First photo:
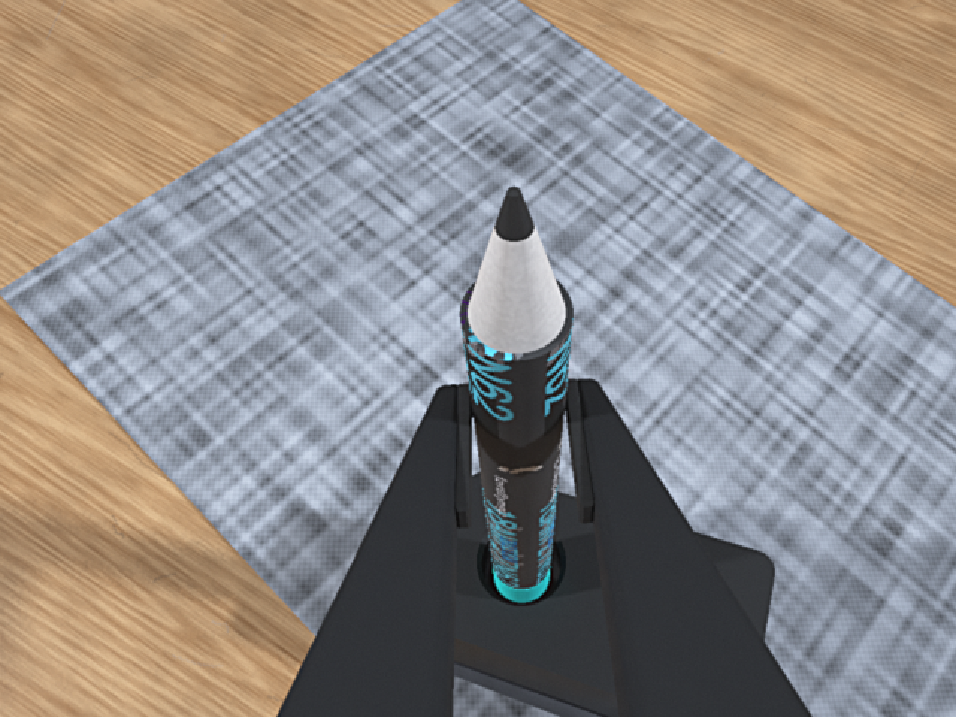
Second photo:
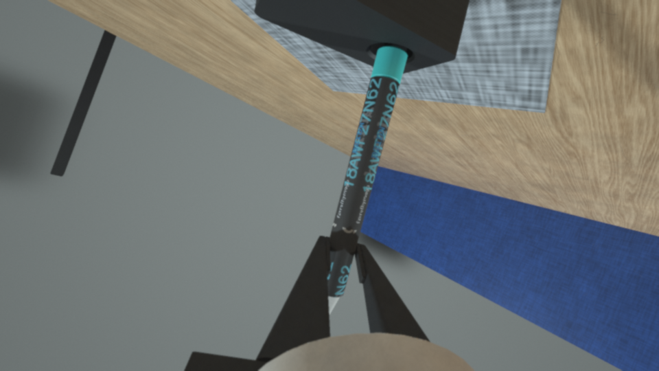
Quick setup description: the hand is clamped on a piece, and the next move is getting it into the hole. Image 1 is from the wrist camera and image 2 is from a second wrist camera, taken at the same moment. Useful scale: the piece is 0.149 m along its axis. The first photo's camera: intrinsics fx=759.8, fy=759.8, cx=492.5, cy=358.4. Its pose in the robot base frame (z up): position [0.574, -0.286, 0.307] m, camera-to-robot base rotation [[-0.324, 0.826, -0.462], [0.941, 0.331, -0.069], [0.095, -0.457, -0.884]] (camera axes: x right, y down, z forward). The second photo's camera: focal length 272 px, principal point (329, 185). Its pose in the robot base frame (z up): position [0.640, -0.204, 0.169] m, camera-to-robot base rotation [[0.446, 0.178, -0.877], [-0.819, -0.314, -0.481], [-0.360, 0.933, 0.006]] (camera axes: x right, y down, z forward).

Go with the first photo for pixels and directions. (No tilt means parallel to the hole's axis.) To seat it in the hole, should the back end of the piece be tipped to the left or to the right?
left
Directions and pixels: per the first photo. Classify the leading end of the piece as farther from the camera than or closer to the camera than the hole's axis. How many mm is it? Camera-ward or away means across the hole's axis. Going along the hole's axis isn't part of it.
closer, 4 mm
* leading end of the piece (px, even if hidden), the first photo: (521, 575)
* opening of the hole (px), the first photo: (521, 560)
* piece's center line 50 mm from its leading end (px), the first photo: (520, 513)
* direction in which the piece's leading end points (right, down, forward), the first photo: [0.04, 0.52, 0.86]
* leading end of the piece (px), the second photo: (392, 51)
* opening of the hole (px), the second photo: (390, 54)
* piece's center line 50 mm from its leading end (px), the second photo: (367, 150)
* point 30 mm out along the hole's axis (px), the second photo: (377, 112)
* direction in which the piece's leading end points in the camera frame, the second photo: [0.24, -0.97, -0.09]
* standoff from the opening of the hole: 0 mm
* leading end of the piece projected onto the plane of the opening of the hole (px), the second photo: (393, 51)
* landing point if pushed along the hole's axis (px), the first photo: (521, 576)
